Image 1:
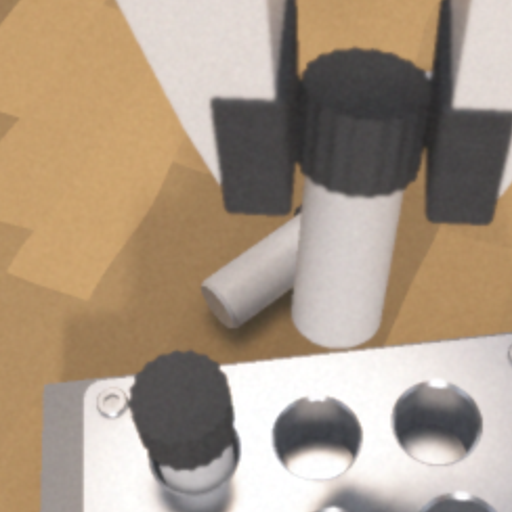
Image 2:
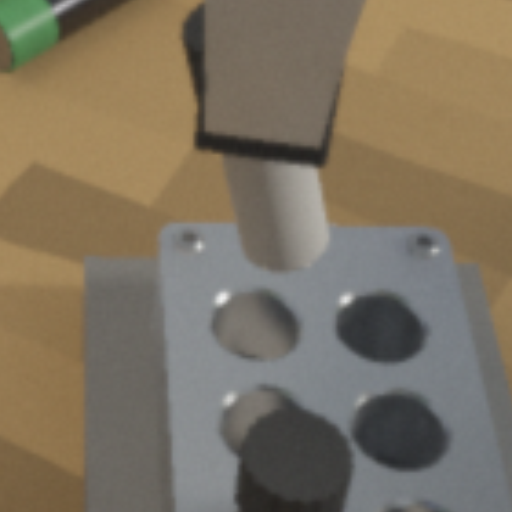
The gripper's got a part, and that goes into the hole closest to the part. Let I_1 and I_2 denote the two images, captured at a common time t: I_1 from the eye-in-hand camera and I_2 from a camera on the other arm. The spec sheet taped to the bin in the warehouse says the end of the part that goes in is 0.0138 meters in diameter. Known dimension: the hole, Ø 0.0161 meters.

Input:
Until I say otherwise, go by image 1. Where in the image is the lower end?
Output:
(335, 318)
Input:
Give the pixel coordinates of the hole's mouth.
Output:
(317, 436)
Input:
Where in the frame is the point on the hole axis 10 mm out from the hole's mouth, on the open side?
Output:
(316, 414)
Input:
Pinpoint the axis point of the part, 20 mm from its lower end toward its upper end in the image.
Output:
(348, 221)
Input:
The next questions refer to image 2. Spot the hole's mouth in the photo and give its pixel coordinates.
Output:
(267, 425)
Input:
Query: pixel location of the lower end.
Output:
(285, 245)
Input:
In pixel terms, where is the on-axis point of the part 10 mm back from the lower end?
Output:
(275, 197)
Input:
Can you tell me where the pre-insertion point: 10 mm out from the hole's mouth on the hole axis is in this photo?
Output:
(273, 390)
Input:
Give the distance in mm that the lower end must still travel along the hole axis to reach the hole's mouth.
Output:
42.8 mm
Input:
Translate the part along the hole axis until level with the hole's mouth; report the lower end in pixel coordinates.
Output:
(258, 409)
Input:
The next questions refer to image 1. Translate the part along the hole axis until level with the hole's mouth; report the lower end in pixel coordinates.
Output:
(333, 428)
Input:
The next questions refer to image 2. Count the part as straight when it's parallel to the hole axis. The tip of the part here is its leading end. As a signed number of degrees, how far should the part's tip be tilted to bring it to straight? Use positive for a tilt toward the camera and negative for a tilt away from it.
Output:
-4°
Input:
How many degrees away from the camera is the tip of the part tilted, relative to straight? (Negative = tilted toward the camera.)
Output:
-4°
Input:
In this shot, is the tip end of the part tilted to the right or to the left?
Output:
It's tilted to the right.
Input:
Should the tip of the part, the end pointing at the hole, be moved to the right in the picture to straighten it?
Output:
No
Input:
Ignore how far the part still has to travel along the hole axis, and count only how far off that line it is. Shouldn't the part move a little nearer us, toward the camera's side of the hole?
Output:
Yes
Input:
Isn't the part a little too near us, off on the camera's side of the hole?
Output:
No
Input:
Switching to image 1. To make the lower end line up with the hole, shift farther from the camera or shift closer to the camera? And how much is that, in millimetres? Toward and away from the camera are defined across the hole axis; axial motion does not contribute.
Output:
1.6 mm closer
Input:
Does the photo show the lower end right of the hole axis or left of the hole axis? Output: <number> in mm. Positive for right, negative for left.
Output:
3.2
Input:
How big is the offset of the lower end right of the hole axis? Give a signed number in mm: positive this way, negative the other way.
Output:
3.2
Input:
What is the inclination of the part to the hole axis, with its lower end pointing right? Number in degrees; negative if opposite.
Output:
-5
